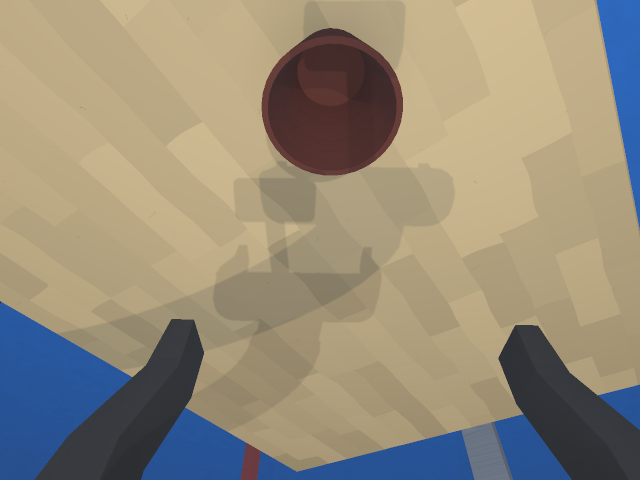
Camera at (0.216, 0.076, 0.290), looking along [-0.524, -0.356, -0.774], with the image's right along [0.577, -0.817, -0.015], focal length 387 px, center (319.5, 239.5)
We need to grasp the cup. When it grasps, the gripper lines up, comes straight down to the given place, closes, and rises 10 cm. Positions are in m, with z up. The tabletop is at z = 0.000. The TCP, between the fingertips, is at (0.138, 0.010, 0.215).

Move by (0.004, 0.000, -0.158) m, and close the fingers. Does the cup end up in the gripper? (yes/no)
yes
